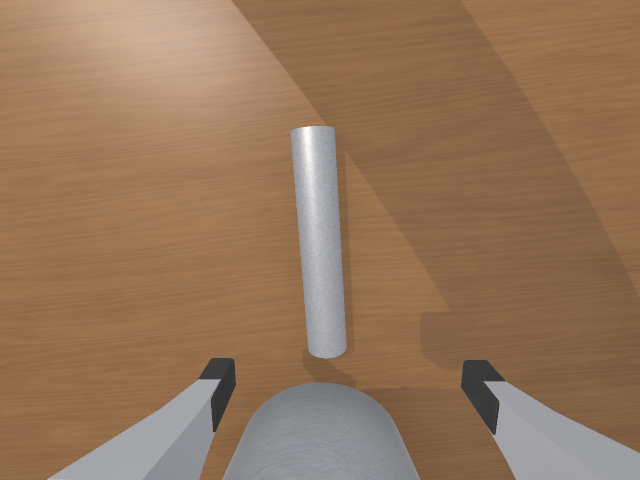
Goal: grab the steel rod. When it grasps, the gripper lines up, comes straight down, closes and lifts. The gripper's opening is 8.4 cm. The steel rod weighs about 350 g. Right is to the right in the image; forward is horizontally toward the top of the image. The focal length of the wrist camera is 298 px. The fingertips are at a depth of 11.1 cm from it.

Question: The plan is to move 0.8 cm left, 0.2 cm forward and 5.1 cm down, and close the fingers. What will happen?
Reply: It slips out of the fingers as they lift.

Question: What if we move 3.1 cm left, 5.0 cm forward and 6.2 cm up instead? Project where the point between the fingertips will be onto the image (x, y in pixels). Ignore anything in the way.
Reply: [168, 326]

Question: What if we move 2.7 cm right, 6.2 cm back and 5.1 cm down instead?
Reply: [385, 413]

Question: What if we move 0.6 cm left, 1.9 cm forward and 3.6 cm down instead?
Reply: [330, 290]

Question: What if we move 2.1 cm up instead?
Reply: [353, 416]

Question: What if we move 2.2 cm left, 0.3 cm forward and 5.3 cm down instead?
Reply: [299, 305]

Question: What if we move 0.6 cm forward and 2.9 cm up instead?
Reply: [357, 421]

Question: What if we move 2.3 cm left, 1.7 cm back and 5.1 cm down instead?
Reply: [297, 342]
